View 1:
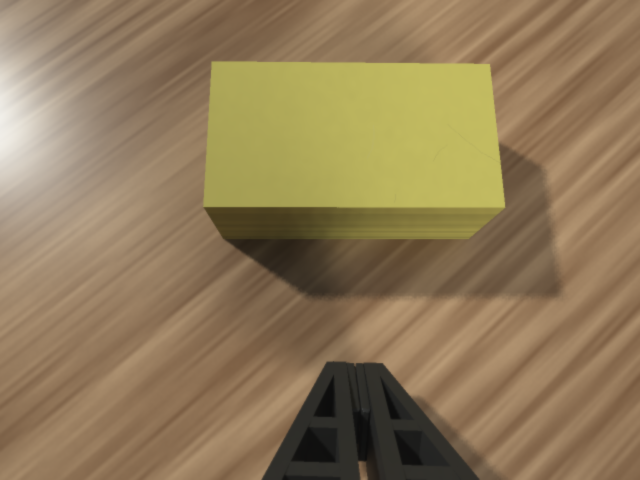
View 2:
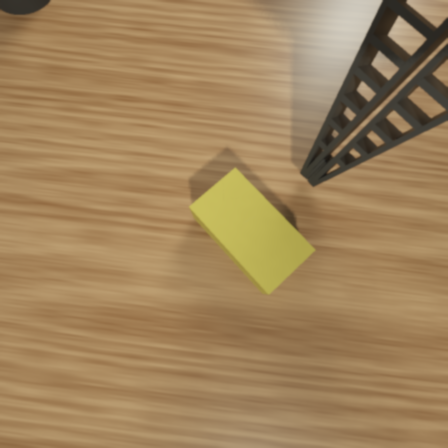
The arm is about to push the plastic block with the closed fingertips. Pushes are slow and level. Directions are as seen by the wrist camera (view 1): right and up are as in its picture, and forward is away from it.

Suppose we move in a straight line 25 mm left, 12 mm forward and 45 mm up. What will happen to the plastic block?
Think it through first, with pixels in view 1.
The push goes from (353, 385) to (248, 185).
In view 1, it goes mostly up.
The center of mass is at (348, 156). Projected to the push's height, it's at (347, 162).
The push's line passes left of the center of mass.
Pushing up, left of the center of mass, turns it clockwise.
Answer: It slides, and turns clockwise by about 25° (seen from above).
